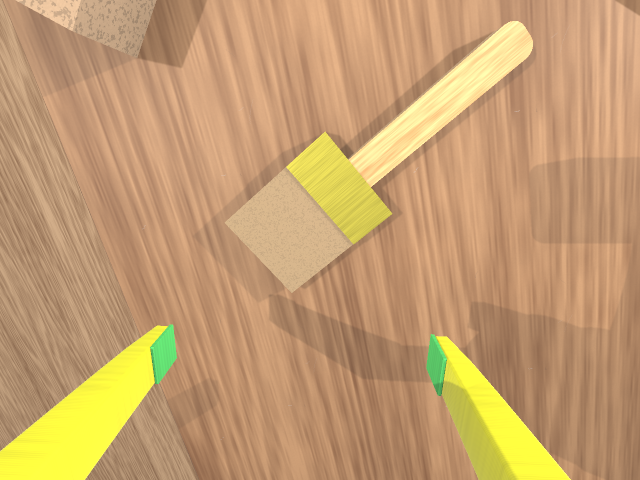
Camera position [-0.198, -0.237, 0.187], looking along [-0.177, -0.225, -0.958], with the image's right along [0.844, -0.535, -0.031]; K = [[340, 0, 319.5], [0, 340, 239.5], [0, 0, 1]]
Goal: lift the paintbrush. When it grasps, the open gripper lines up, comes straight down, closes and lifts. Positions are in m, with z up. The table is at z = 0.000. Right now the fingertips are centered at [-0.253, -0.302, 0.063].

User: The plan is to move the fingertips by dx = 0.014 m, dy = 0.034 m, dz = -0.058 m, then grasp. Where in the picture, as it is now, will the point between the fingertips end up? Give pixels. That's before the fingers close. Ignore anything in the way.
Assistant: [297, 229]

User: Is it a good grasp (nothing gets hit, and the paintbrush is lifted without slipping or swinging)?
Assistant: Yes.
